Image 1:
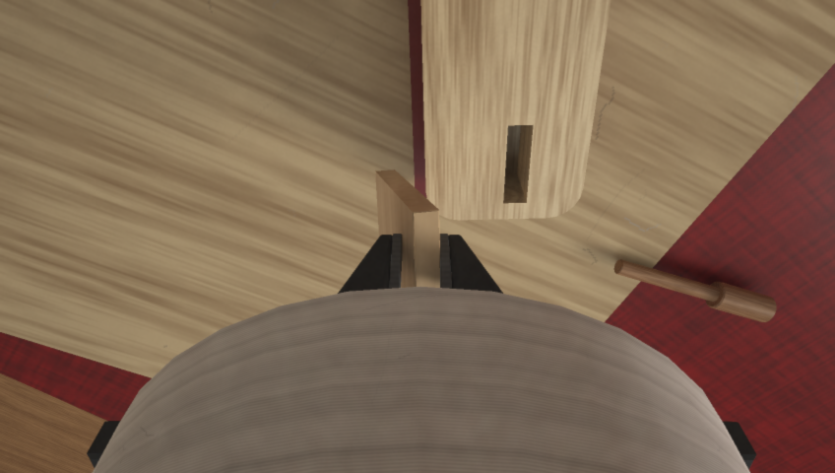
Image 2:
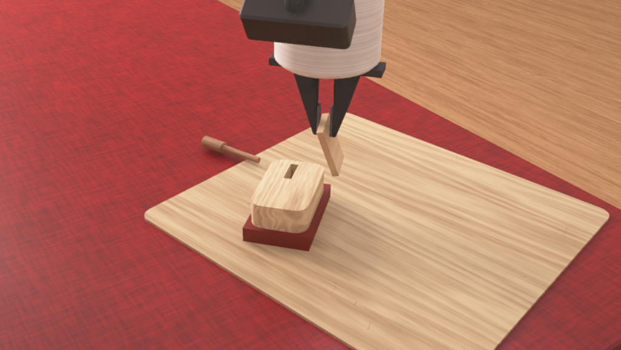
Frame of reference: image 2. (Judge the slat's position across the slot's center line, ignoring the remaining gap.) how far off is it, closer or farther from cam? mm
farther, 2.8 mm
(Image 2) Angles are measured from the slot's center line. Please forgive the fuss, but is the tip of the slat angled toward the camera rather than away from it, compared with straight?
No
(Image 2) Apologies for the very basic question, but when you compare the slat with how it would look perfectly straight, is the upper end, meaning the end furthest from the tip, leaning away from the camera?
No
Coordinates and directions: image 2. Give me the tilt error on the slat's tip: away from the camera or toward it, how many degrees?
Away from the camera, 13°
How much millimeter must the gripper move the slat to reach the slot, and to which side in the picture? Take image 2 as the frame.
39.1 mm to the left
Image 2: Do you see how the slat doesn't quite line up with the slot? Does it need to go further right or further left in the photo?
It needs to go further left.
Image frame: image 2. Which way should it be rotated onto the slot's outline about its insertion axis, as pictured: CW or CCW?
CCW
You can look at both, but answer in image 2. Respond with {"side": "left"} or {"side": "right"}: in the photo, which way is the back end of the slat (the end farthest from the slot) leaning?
{"side": "left"}
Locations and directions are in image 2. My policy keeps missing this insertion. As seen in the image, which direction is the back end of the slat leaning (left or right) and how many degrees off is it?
Left, 17 degrees
